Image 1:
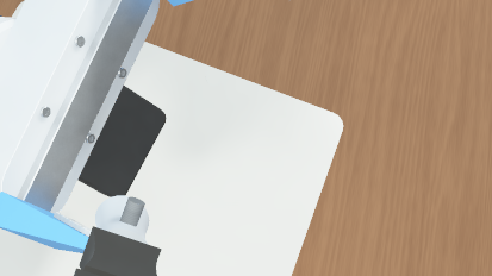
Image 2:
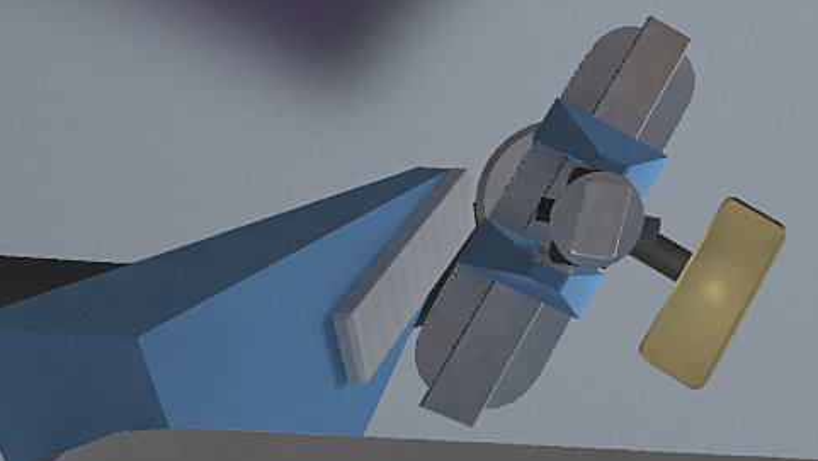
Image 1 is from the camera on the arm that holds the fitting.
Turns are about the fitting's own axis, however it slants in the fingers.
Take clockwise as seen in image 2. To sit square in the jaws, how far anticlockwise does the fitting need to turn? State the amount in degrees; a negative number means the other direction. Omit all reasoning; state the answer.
-15

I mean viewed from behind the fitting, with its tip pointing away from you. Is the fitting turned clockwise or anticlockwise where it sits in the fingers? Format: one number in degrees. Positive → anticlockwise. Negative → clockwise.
-15

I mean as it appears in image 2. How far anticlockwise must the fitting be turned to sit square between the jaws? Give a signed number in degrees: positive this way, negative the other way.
-15

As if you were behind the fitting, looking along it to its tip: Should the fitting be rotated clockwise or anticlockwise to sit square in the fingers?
anticlockwise
